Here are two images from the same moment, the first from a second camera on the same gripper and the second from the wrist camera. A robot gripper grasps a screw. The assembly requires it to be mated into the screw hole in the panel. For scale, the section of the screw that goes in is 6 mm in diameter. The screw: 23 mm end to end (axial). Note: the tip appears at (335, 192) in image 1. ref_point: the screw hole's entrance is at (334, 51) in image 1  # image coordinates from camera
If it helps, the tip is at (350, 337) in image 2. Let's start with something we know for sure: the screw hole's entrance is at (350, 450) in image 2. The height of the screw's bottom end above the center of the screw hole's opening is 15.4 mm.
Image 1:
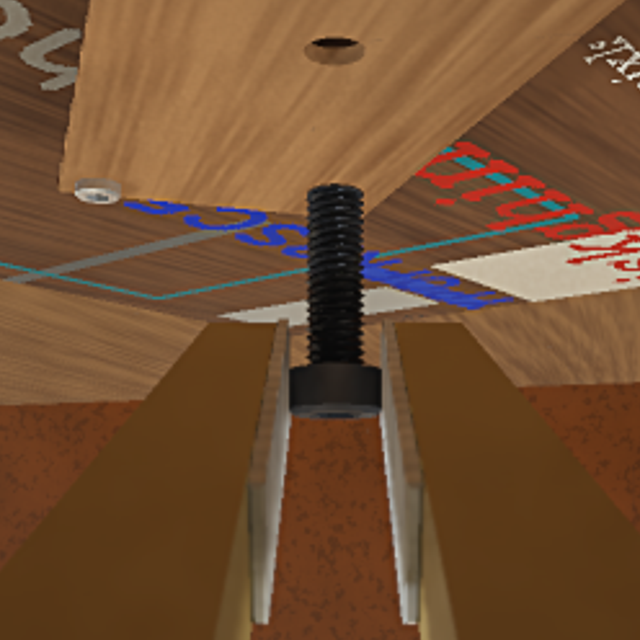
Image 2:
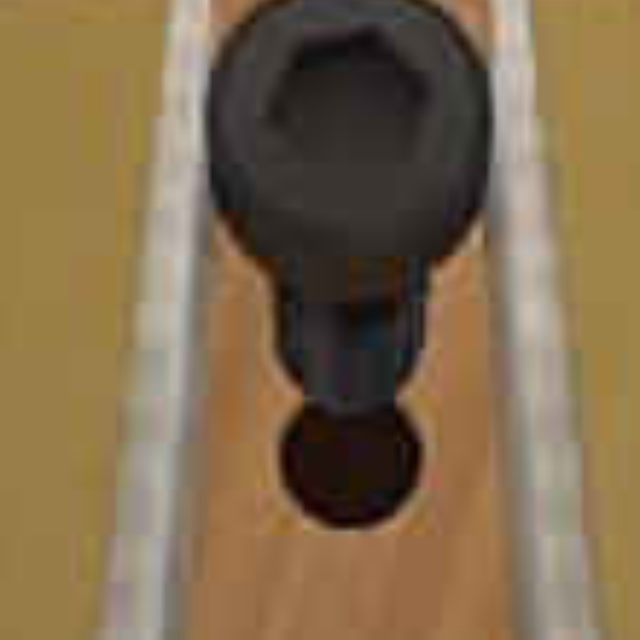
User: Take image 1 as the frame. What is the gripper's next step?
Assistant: It's lined up and straight, so slide it straight in.
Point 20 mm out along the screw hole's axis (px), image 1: (334, 235)
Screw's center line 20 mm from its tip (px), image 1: (335, 386)
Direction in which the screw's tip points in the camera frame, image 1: [0.00, -0.98, 0.19]
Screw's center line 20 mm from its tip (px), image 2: (349, 137)
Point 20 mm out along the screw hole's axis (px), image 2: (350, 298)
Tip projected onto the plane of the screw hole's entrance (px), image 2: (349, 449)
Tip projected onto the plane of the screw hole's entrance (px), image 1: (335, 52)
